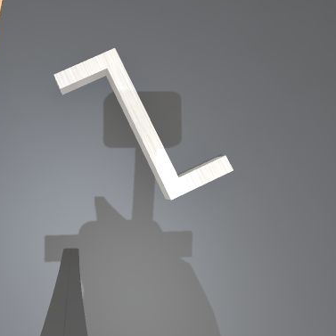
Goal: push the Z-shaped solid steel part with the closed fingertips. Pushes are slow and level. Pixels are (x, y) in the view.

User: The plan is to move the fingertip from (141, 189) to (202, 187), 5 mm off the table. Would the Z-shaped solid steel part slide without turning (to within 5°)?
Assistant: No
